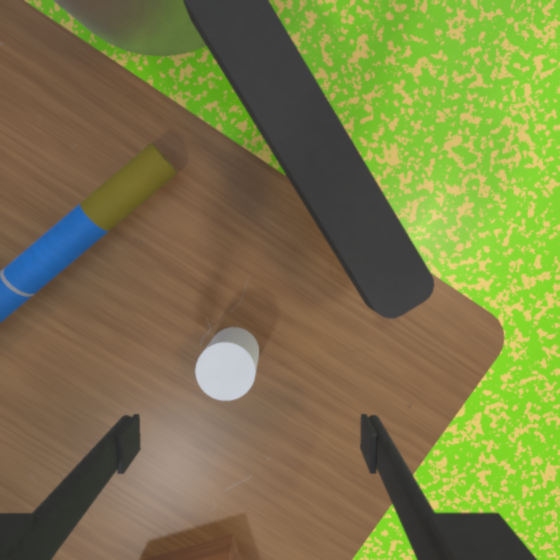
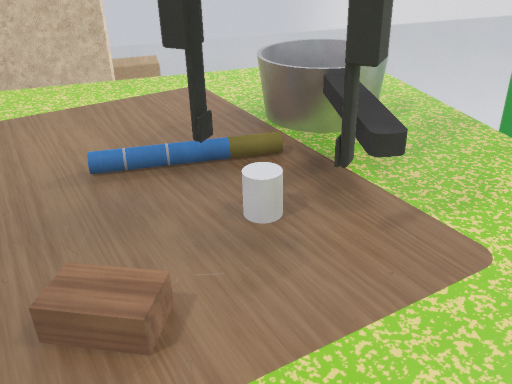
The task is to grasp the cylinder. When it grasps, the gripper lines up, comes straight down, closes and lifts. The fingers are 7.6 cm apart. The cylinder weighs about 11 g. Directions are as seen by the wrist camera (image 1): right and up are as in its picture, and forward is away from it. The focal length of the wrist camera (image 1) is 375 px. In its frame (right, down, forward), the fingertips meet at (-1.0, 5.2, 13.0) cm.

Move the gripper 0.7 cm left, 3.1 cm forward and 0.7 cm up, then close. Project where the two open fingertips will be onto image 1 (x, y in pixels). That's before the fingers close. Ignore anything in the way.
(150, 385) and (327, 385)

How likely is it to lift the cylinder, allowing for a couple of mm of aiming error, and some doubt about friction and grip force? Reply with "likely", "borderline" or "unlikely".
borderline

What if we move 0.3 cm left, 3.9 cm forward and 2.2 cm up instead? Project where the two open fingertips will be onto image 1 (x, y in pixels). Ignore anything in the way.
(167, 347) and (336, 347)

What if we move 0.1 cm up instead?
(140, 429) and (360, 428)

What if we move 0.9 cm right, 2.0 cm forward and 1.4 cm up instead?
(182, 376) and (371, 375)

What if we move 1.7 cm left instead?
(90, 431) and (309, 431)
